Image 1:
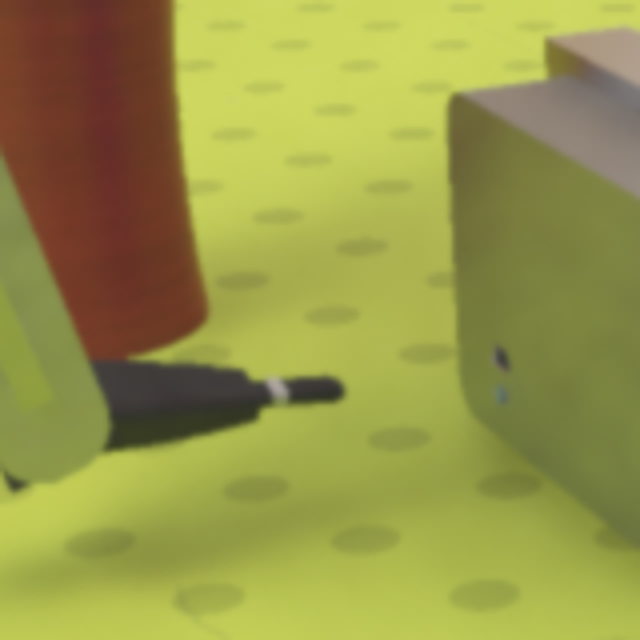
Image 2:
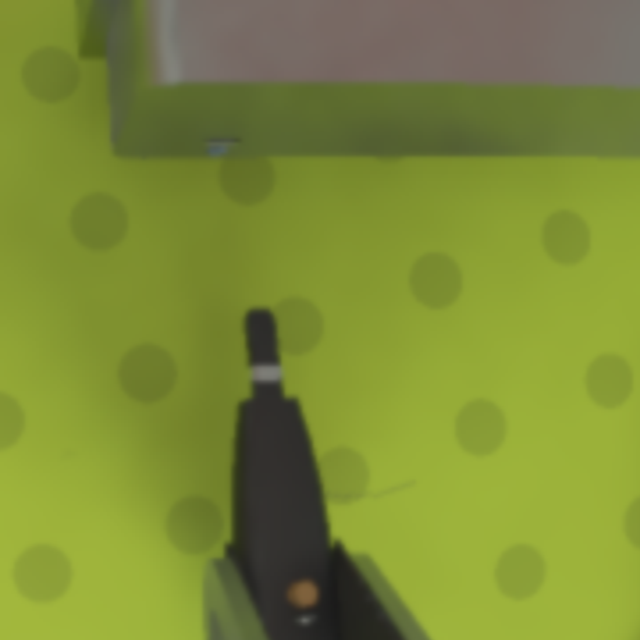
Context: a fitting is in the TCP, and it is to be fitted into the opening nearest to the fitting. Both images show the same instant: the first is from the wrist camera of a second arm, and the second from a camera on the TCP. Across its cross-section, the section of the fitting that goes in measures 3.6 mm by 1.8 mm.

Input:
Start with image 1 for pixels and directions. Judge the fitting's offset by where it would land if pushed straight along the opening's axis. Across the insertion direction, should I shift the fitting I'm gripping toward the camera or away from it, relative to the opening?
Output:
I should shift it away from the camera.
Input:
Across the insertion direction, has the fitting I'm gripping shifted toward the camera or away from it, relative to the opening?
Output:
It has shifted toward the camera.
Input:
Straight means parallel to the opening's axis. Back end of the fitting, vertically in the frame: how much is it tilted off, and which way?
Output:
6.4°, up
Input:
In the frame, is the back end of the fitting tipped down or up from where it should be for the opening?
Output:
up
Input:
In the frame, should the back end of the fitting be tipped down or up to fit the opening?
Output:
down
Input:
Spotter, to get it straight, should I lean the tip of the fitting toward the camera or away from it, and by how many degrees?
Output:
Toward the camera, 5.4°
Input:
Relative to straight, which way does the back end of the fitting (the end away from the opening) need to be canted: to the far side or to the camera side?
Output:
Far side
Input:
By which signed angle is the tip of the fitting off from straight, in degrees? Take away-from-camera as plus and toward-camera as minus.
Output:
+5.4°
